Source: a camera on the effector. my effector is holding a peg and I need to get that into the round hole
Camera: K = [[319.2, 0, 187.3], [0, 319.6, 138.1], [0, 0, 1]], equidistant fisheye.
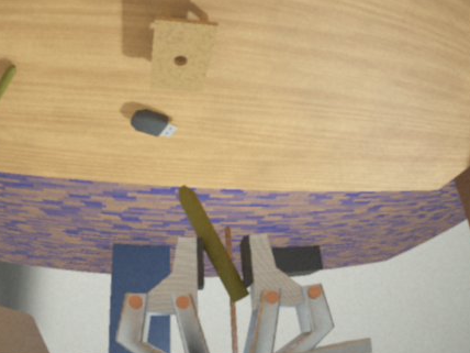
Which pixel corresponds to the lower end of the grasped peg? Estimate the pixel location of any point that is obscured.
[181, 186]

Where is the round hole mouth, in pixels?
[180, 60]

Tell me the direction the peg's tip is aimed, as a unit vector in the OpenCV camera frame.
[-0.45, -0.81, 0.39]

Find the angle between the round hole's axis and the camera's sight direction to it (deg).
41 deg

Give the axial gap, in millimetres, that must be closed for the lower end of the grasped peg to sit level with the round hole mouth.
75.8 mm

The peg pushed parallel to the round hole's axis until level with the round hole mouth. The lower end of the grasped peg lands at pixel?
[180, 56]

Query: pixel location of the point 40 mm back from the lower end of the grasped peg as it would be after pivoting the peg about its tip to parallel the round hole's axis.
[183, 290]

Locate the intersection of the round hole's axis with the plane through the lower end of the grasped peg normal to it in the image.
[182, 190]

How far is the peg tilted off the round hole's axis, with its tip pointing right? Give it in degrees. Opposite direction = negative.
-25

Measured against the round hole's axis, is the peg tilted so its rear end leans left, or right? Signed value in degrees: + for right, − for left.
+25

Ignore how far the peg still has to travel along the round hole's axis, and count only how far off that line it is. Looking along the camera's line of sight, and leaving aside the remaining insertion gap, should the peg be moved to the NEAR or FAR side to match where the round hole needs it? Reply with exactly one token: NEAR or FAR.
FAR

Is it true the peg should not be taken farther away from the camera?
No

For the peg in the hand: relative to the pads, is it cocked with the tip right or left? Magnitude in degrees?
left, 26 deg

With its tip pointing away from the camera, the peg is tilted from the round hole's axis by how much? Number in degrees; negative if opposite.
-9
